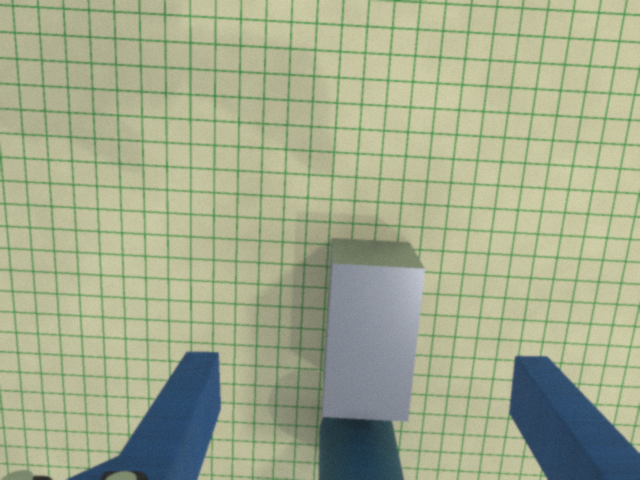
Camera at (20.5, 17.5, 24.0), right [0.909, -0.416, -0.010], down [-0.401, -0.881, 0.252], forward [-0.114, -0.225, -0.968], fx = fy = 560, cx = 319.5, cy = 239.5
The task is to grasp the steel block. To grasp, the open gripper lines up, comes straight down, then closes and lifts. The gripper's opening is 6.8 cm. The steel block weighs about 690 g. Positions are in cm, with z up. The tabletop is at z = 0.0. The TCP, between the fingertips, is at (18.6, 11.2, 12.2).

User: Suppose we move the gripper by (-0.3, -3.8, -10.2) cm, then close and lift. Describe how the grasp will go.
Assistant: It's held firmly, and lifts cleanly.

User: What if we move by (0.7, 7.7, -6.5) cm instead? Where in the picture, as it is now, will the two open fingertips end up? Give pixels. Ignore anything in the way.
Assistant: (166, 67) and (383, 69)

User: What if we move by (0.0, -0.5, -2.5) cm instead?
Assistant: (244, 350) and (488, 353)

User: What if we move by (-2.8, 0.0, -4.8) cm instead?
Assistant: (171, 339) and (382, 342)

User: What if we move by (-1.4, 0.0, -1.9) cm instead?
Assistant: (185, 367) and (438, 370)

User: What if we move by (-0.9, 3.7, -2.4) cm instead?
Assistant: (140, 233) and (400, 236)

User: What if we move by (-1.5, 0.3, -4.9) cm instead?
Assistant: (202, 316) and (414, 318)
